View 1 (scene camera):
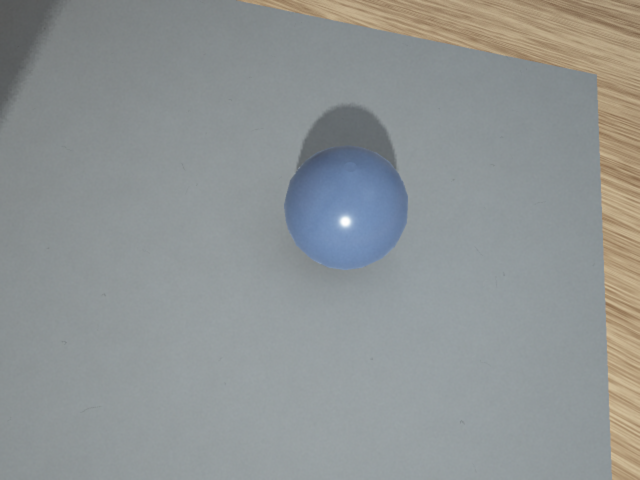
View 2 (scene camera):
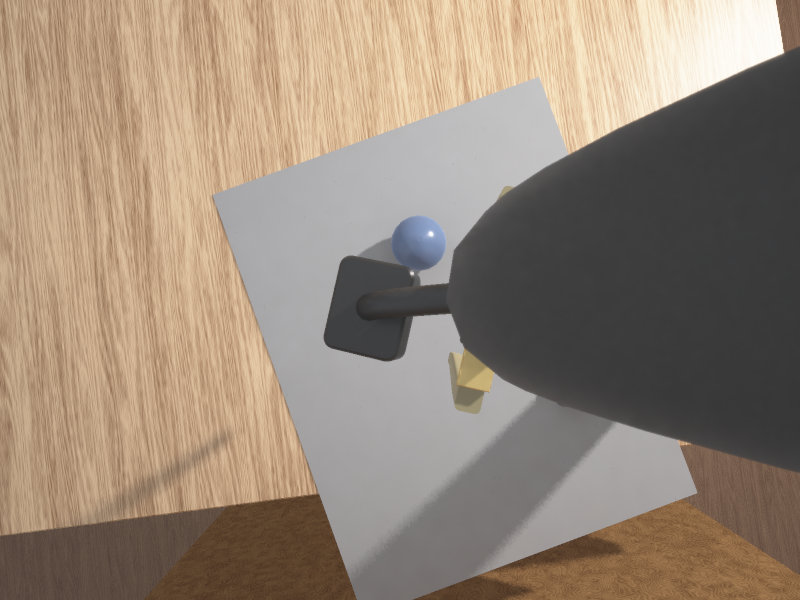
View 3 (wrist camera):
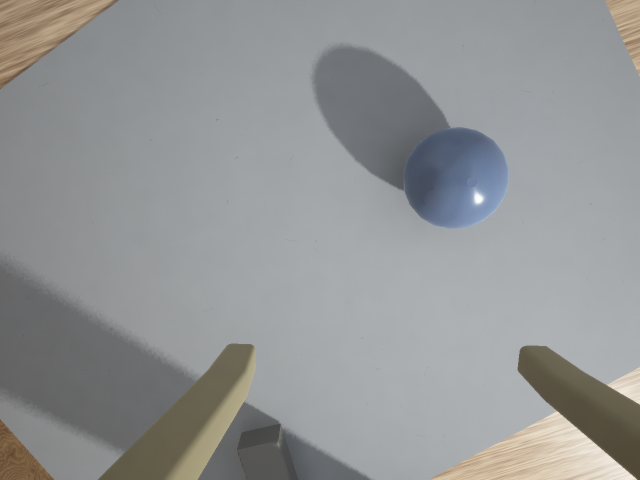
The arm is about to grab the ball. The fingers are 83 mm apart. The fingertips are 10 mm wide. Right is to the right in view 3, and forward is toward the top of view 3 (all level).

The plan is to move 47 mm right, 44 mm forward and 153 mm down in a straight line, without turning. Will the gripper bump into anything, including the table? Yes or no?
Yes
